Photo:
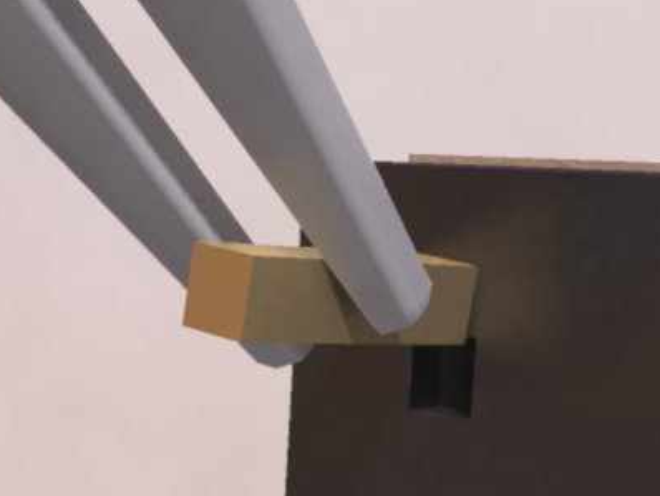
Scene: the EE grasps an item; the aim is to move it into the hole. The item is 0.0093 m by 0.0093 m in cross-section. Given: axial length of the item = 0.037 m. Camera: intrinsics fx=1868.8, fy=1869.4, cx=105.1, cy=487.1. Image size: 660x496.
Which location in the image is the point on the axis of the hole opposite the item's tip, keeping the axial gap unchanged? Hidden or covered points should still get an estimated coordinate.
(438, 374)

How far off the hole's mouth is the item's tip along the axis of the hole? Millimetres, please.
0.4 mm

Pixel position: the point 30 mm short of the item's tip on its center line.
(264, 292)

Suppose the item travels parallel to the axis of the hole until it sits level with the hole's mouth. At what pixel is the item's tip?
(442, 298)

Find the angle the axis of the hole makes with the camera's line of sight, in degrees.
39.6°

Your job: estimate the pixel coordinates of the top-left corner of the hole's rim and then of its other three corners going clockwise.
(412, 330), (475, 338), (469, 419), (407, 408)

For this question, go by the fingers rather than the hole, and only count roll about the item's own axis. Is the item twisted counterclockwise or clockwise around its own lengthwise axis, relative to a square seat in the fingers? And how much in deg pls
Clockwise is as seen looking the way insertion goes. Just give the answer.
Clockwise, 24.9°

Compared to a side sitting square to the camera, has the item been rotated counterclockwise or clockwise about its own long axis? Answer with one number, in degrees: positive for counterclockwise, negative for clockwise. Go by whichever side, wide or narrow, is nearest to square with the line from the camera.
-9.2

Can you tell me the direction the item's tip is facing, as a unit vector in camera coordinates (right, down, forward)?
[0.76, -0.05, 0.65]

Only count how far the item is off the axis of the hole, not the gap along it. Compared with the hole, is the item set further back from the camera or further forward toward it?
Further forward

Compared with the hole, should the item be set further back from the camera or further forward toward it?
Further back

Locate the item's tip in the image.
(440, 298)

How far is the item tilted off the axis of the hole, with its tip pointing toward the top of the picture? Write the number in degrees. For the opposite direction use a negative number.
-2.3

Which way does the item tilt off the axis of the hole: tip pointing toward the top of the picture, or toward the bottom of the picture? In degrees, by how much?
Down, 2.3°

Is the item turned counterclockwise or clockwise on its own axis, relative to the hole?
Clockwise

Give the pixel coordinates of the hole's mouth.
(440, 374)
